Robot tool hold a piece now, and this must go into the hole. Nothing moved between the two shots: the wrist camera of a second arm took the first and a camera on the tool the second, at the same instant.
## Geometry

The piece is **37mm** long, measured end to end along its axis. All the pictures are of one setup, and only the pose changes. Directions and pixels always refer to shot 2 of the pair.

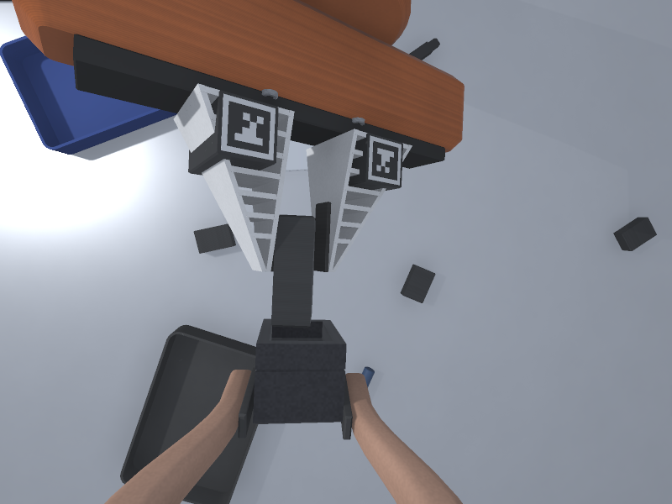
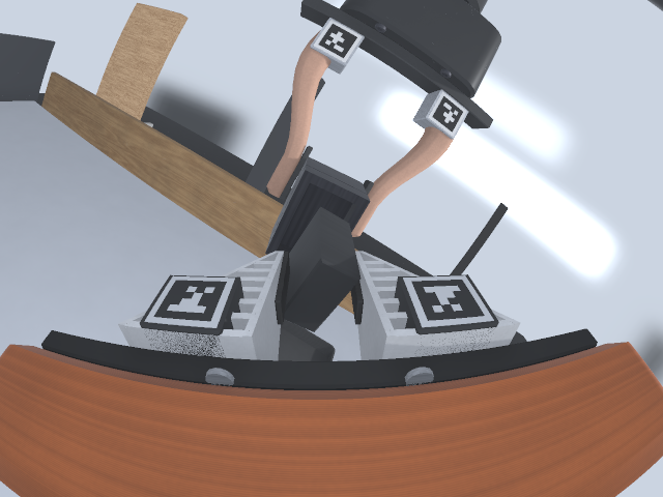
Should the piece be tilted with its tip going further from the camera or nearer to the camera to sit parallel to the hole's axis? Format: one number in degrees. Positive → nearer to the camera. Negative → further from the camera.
0

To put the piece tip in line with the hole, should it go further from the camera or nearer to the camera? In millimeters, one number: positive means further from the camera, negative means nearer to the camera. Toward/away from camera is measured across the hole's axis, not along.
-3.1
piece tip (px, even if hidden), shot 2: (317, 238)

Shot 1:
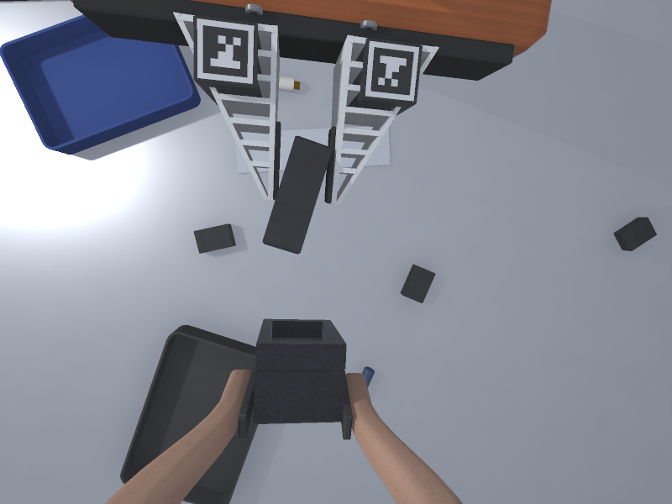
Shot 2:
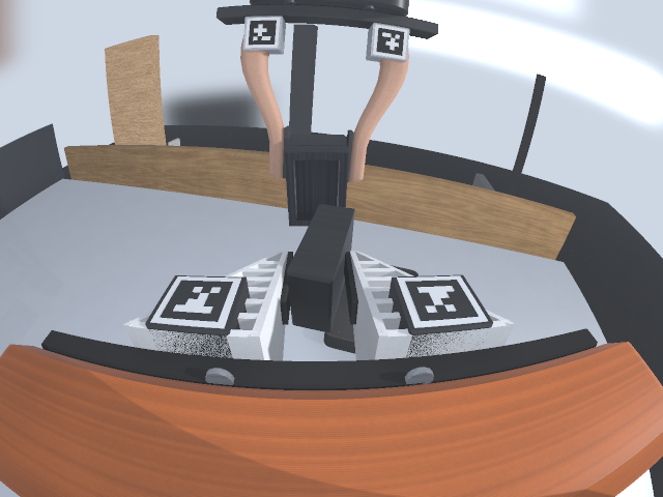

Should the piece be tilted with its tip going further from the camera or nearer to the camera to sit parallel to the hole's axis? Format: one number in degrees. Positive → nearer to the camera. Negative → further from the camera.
1

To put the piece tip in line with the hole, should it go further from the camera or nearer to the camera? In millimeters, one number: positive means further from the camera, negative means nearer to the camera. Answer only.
-1.7
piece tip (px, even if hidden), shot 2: (336, 232)
